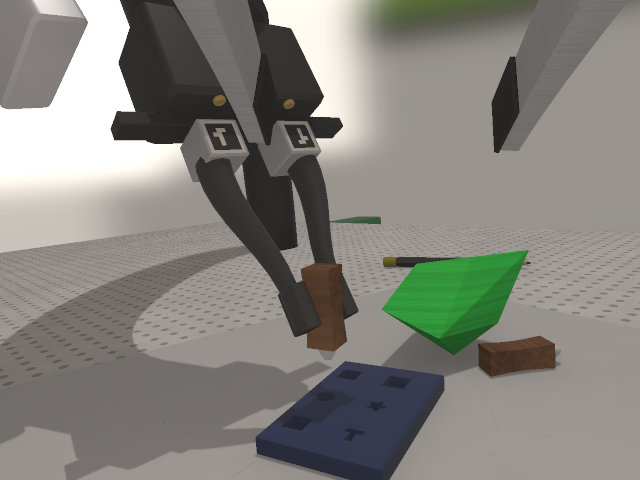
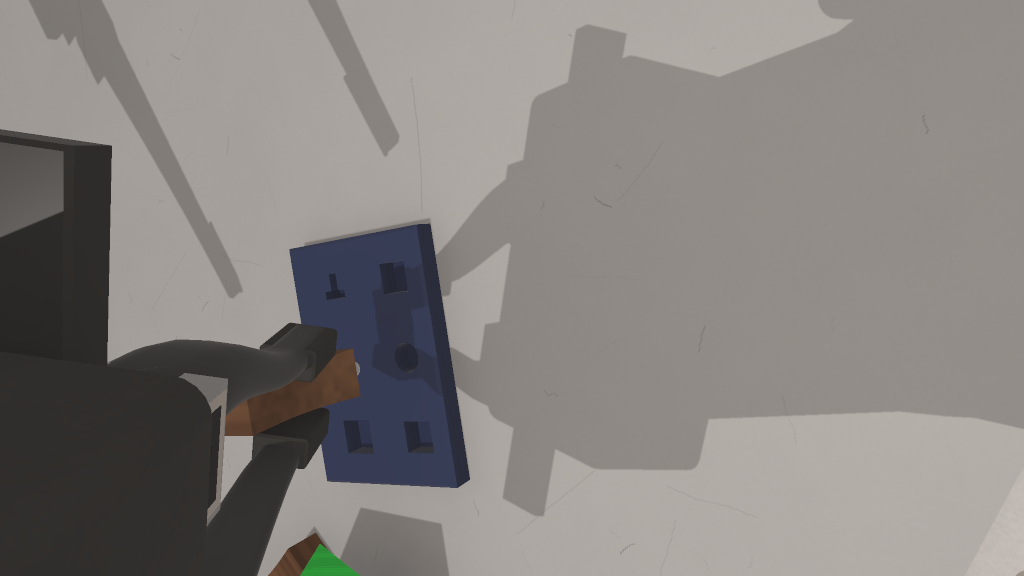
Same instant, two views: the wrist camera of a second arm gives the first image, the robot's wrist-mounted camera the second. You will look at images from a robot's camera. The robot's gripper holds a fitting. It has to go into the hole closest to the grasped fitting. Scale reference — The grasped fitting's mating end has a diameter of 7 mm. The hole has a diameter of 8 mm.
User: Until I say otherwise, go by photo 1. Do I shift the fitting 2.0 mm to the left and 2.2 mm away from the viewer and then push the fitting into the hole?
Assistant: Yes. It's already straight, so go ahead.
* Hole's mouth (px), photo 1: [326, 396]
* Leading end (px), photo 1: [328, 358]
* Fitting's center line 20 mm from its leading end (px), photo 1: [324, 308]
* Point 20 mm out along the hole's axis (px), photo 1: [322, 348]
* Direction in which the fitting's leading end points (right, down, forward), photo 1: [0.07, 0.99, 0.14]
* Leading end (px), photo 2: [354, 368]
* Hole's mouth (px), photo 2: [406, 357]
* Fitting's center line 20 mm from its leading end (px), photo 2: [292, 388]
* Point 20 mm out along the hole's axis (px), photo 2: [353, 374]
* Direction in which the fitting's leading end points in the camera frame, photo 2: [0.49, -0.11, 0.86]
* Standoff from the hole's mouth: 16.4 mm
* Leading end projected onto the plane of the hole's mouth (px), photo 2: [397, 355]
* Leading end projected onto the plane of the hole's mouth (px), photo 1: [331, 398]
